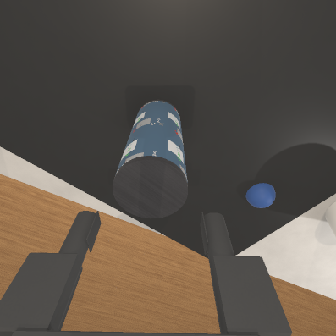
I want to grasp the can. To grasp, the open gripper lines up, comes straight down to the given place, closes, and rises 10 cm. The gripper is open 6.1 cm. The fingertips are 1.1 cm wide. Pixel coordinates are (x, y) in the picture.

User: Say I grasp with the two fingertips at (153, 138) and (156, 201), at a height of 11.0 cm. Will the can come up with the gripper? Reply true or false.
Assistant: true
